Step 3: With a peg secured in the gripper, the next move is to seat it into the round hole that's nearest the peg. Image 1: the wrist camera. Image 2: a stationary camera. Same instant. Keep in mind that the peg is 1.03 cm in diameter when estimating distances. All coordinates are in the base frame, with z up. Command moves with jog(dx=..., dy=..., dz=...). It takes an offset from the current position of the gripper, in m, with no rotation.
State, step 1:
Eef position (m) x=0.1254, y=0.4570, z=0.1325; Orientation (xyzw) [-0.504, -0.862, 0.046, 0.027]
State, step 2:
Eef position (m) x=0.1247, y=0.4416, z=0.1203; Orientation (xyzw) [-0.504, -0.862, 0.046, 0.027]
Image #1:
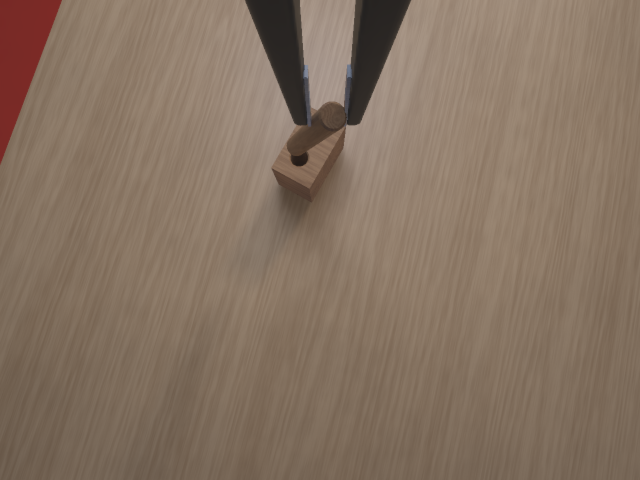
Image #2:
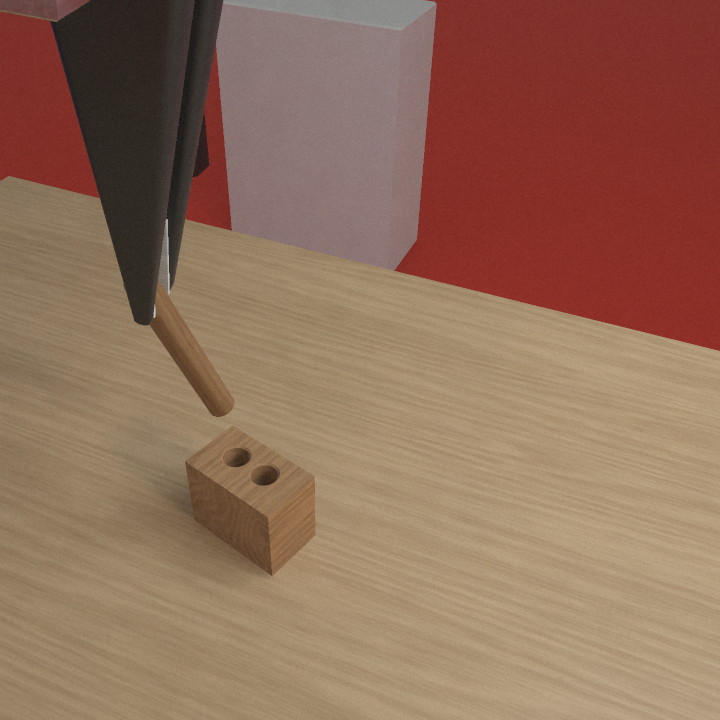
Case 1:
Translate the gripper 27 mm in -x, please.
jog(dx=-0.0270, dy=0.0000, dz=0.0000)
